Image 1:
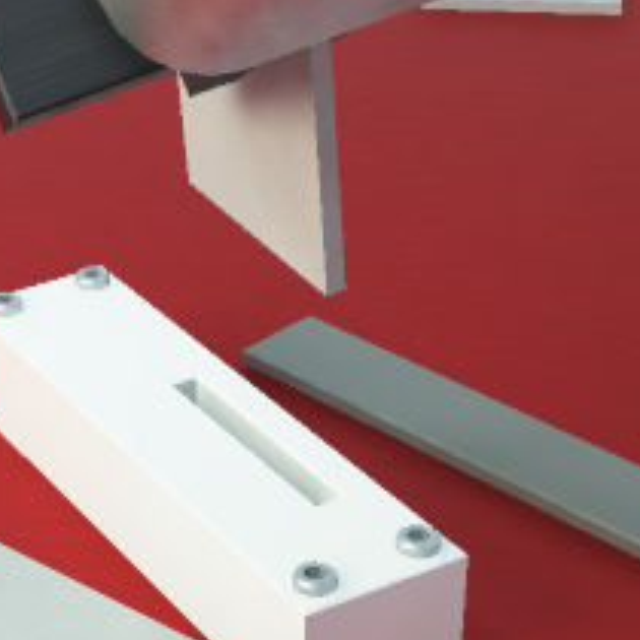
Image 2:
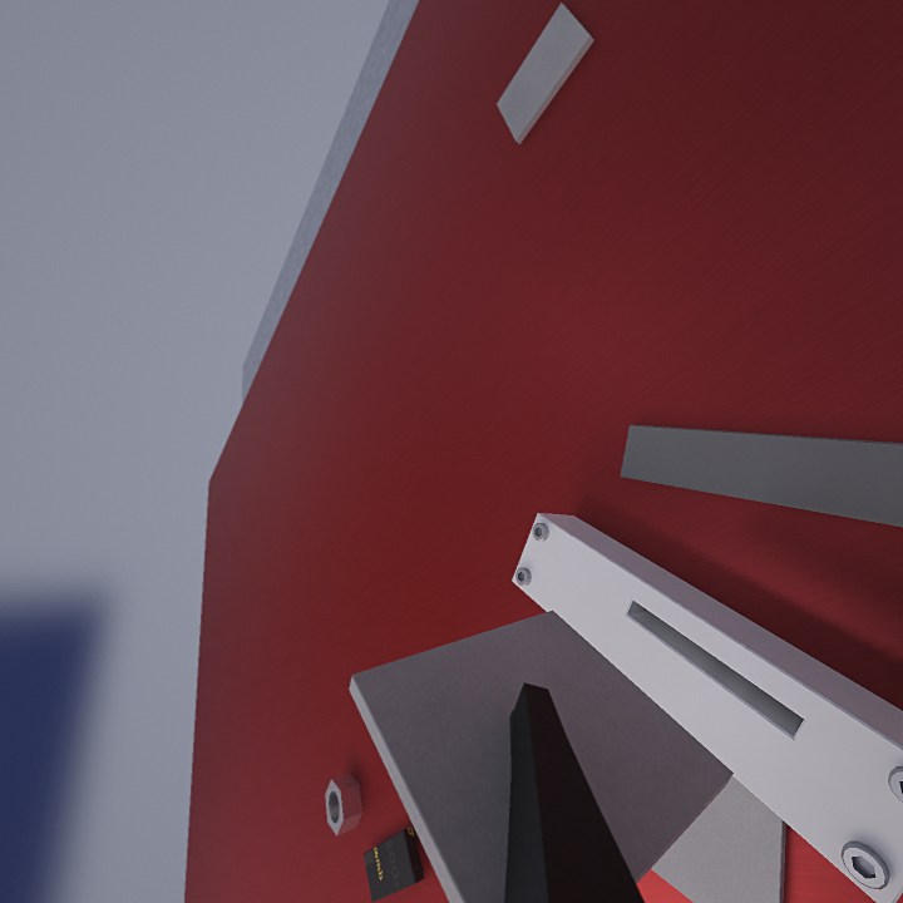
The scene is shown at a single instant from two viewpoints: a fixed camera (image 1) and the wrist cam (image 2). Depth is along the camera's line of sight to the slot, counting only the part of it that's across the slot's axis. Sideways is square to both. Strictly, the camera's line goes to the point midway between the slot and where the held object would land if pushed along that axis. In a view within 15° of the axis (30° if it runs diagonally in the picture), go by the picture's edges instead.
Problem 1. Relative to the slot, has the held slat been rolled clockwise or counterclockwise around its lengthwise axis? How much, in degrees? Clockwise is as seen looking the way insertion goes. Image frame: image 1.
3° clockwise
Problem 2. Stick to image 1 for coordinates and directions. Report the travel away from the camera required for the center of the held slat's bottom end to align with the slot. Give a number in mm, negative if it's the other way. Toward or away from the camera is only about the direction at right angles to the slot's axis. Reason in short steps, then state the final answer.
Image 1: leading end at (263, 234), slot at (252, 436)
Image 2: leading end at (624, 682), slot at (700, 658)
Let g be the gap along the axis, d the offset away from image 1's camera, and s the offset to the right in image 1
s ≈ 1.3 mm
In image 1 it looks 33.0 mm out along the axis: 0.84 g + 0.54 d = 33.0
In image 2 it looks -0.3 mm across the axis (down is positive): -1.0 d = -0.3
Solving: g = 39.1 mm, d = 0.3 mm
Final answer: -0.3
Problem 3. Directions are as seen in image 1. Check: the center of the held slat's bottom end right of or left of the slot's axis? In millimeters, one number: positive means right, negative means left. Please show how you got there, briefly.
Leading end at (263, 234), slot at (252, 436)
Gap along the axis ≈ 39.0 mm
Pushed straight in, it lands at (260, 435)
Its miss has a component of 7.7 px right
Scale that way ≈ 5.88 px/mm
Offset = 7.7 / 5.88 = 1.3 mm
Final answer: 1.3
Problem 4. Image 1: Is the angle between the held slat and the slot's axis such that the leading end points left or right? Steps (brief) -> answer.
Leading end at (263, 234)
20 mm back along its center line: (254, 127)
If it were straight, that would be at (265, 121)
The difference has a component of 10.6 px left
At about 6.41 px/mm, that's 10.6 / 6.41 = 1.7 mm
Its tail end leans asin(1.7 / 20) = 5° that way, so its leading end points right
Final answer: Right
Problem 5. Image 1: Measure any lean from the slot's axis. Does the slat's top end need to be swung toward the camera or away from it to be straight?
The top end needs to be swung away from the camera.
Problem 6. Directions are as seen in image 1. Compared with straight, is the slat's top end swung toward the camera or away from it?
The top end is swung toward the camera.
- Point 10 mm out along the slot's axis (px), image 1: (253, 386)
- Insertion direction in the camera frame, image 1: [0.07, 0.87, 0.49]
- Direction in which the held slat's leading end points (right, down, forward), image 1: [0.17, 0.81, 0.56]
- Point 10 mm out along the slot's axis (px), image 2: (683, 664)
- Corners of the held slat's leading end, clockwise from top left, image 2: (553, 609), (734, 772), (726, 785), (549, 620)
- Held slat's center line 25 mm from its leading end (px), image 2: (546, 727)
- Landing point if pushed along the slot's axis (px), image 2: (704, 656)
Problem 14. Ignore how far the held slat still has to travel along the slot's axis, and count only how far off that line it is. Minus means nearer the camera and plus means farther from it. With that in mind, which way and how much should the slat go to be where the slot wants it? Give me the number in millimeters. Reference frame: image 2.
+1.3 mm
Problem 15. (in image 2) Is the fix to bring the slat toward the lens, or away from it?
Away from the lens, 1.3 mm.
